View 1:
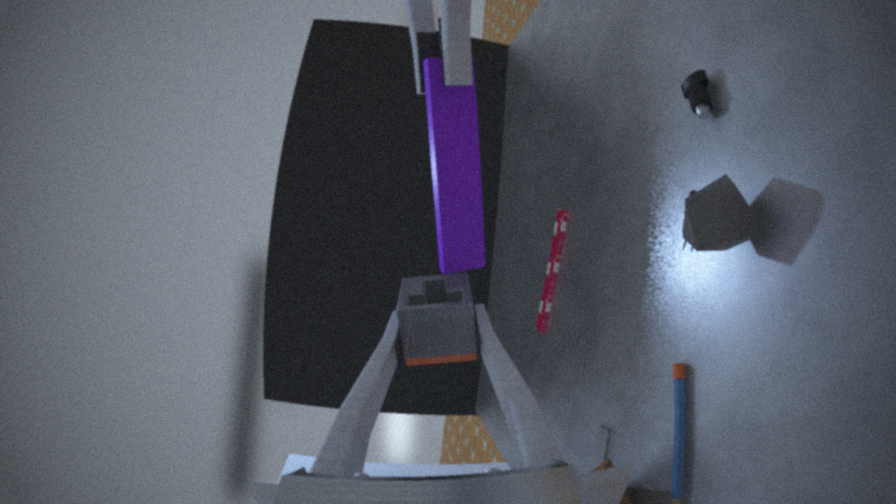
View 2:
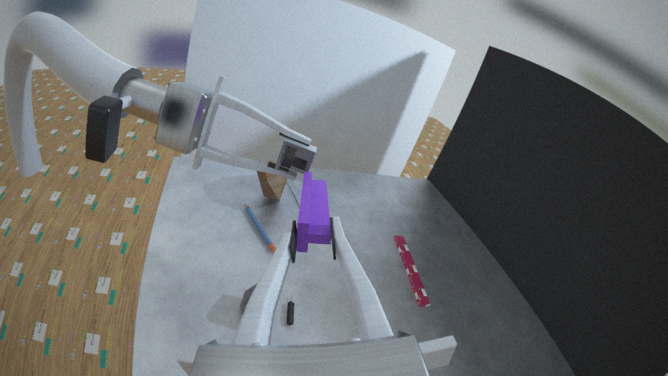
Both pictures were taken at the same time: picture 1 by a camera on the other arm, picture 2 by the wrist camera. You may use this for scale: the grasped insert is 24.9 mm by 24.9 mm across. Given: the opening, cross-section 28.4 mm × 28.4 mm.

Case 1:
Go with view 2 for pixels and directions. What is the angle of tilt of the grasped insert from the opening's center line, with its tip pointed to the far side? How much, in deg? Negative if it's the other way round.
-1.0
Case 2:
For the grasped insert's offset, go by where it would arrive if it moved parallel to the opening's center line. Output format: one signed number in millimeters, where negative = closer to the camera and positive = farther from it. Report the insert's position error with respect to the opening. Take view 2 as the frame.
17.7
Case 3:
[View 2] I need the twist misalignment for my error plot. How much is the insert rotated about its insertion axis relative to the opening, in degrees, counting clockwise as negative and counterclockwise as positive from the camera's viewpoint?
16.6°
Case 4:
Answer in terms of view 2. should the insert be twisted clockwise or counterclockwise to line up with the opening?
clockwise
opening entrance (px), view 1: (434, 289)
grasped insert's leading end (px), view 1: (457, 263)
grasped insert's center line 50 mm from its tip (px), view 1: (452, 181)
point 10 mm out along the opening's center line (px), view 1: (432, 272)
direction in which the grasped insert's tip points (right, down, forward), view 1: [0.07, 0.94, 0.33]
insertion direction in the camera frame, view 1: [0.08, 0.93, 0.36]
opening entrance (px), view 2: (294, 161)
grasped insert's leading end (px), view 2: (314, 183)
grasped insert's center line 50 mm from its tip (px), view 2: (314, 201)
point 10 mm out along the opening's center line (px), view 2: (293, 164)
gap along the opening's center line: 1.1 mm
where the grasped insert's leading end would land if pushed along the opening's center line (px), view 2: (314, 182)
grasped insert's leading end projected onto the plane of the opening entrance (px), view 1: (458, 265)
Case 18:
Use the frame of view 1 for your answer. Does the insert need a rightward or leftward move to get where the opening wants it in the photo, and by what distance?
Leftward, 14.4 mm
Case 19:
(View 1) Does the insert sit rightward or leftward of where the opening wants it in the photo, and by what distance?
Rightward, 14.4 mm
